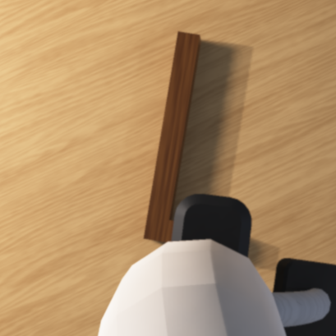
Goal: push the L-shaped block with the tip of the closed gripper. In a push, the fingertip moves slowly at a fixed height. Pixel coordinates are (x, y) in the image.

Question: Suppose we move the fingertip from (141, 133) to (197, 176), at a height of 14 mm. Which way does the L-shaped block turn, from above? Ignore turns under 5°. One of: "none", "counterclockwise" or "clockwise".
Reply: none
